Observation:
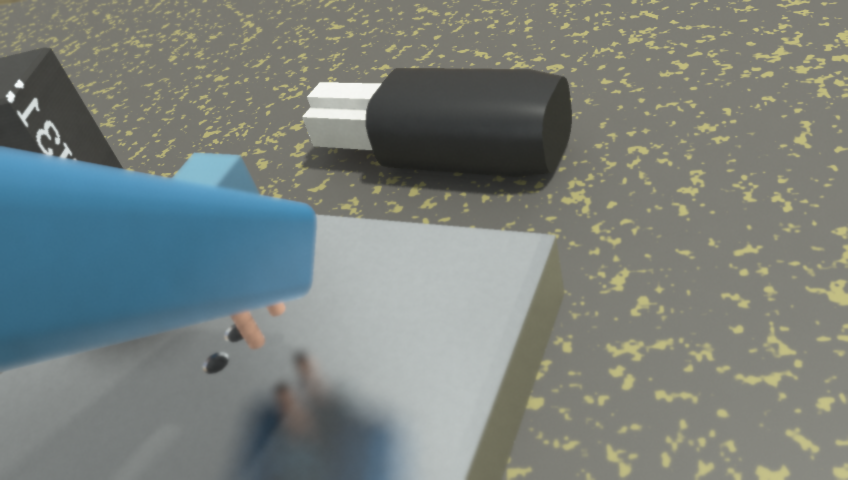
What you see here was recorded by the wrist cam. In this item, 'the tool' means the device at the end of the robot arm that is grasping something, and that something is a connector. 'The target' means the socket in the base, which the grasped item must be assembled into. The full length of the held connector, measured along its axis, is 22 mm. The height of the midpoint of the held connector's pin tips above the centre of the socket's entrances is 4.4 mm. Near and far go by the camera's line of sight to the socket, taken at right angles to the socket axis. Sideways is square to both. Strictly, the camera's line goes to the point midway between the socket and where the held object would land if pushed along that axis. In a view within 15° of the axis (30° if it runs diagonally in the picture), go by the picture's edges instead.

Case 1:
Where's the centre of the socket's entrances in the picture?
(226, 347)
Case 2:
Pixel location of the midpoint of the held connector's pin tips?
(267, 326)
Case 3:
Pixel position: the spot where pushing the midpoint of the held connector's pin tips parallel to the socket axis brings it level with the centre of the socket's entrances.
(280, 349)
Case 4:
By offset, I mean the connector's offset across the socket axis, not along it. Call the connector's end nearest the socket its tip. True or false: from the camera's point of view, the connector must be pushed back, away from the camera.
True
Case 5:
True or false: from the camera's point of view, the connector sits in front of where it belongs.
True
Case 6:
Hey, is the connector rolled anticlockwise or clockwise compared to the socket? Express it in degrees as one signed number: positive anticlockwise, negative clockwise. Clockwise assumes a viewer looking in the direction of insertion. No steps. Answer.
0
